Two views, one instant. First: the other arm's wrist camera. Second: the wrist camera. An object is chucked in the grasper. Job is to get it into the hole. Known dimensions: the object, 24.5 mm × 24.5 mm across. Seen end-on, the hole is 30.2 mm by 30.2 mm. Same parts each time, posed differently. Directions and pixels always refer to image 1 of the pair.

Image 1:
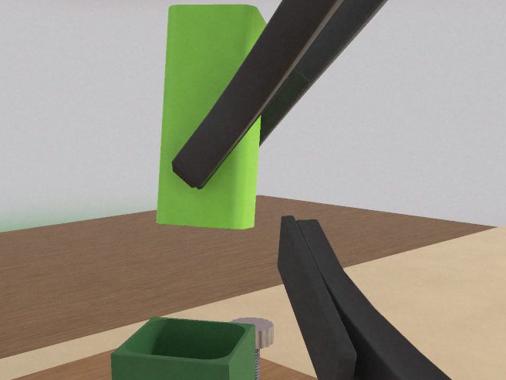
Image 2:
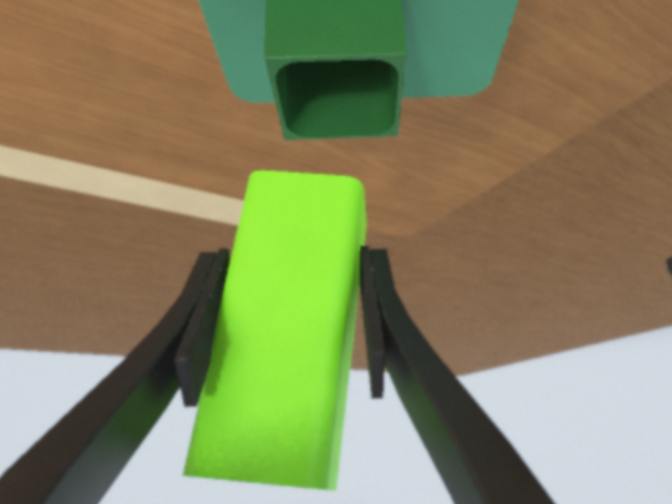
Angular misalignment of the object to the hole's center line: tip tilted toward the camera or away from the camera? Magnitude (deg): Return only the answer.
7.7° toward

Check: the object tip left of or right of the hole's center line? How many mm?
6.3 mm right

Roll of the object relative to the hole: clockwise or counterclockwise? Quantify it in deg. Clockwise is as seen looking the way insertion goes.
2.2° counterclockwise

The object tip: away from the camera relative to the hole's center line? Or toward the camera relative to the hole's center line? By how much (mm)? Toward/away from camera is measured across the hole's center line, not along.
5.5 mm away
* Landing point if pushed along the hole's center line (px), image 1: (208, 330)

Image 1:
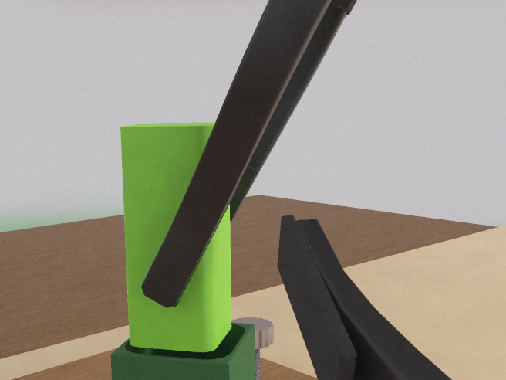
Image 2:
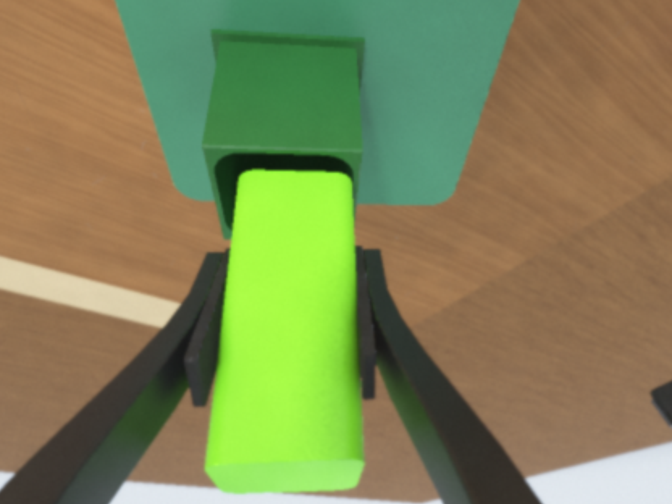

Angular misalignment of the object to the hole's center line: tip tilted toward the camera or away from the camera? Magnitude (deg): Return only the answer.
0.2° toward

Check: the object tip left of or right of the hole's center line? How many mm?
1.3 mm left

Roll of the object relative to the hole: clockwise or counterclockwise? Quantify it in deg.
0.0°

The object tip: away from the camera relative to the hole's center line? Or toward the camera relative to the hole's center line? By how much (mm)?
2.1 mm toward
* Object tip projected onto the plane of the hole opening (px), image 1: (182, 340)

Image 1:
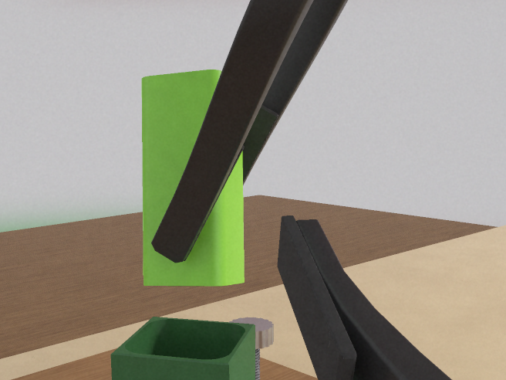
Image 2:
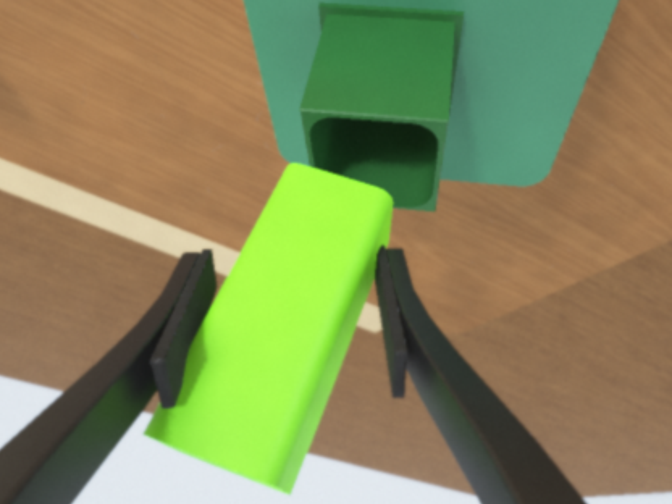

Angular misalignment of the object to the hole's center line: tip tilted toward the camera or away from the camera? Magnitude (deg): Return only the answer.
12.7° toward

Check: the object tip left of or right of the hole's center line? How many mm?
2.7 mm right

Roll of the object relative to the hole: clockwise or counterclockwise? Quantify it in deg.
3.5° clockwise

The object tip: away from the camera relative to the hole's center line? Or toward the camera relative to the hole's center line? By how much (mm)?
5.5 mm away
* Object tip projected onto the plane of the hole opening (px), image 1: (196, 331)

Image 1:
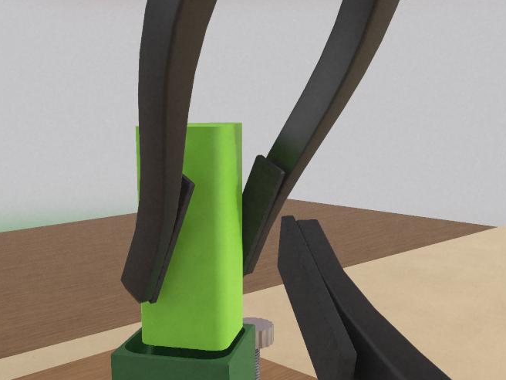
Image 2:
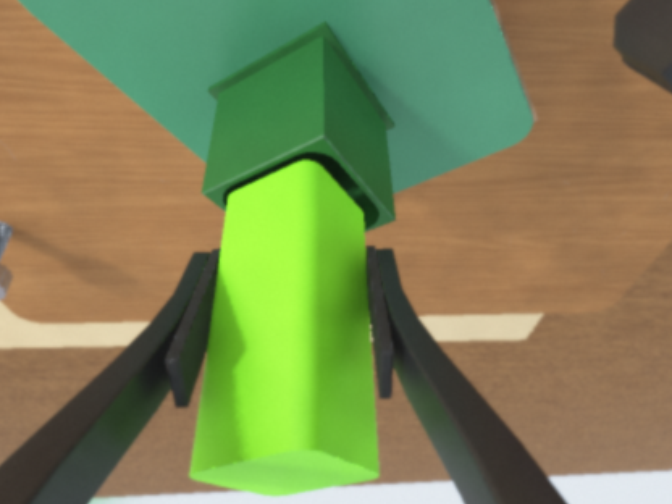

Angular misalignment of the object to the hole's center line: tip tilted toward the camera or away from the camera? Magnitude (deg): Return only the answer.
0.0°

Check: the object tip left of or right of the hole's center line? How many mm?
2.0 mm right

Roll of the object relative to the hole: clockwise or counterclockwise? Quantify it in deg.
0.0°

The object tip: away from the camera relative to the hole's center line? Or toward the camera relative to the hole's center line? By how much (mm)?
0.6 mm toward
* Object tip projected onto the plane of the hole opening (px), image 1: (194, 338)
